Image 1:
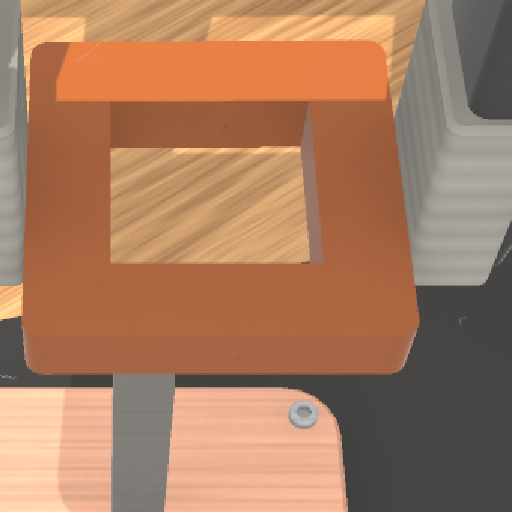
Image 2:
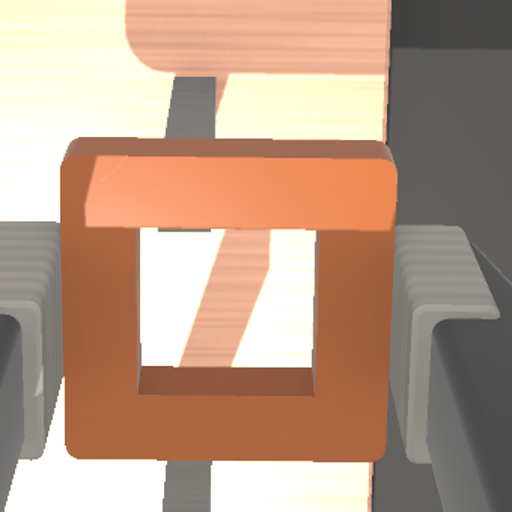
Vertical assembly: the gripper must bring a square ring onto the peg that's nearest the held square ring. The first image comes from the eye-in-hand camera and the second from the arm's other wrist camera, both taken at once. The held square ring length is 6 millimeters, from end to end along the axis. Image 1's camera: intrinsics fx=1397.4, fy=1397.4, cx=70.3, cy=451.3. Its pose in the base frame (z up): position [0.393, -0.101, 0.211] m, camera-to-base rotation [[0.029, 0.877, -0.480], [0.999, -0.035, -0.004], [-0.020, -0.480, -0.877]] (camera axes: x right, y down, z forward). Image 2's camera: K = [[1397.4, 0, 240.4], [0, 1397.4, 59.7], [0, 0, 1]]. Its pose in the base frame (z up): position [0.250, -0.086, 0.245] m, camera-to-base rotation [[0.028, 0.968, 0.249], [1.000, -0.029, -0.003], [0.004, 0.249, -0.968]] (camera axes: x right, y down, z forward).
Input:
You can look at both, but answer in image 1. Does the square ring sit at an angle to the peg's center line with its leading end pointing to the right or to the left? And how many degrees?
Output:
0°

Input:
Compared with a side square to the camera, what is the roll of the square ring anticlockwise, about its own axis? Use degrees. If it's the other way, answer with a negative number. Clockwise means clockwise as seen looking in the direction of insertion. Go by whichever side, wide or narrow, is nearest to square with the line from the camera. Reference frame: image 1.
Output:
7

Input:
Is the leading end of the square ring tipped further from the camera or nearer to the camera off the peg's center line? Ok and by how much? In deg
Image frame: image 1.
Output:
0°

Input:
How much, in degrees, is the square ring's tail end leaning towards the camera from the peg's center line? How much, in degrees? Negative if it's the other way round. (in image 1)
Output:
0

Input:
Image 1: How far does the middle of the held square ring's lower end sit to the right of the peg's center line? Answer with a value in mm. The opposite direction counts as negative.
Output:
5.5

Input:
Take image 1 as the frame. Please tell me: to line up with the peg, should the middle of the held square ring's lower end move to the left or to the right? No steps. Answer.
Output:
Left
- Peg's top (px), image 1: (143, 361)
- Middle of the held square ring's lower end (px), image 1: (208, 223)
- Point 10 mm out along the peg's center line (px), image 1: (146, 310)
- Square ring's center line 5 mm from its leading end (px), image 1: (212, 189)
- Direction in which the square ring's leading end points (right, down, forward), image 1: [0.02, 0.48, 0.88]
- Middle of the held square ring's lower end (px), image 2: (227, 287)
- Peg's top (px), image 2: (184, 207)
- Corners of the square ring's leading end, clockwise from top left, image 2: (66, 135), (391, 139), (379, 431), (72, 428)
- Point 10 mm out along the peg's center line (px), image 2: (181, 237)
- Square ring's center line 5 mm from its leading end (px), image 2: (227, 307)
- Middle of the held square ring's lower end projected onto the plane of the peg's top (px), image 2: (228, 208)
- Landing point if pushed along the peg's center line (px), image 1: (193, 361)
